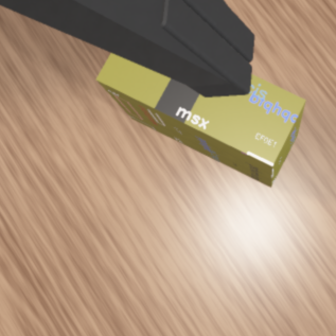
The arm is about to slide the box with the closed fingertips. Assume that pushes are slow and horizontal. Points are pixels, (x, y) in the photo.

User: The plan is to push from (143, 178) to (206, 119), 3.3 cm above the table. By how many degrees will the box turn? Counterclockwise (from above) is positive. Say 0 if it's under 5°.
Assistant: 0
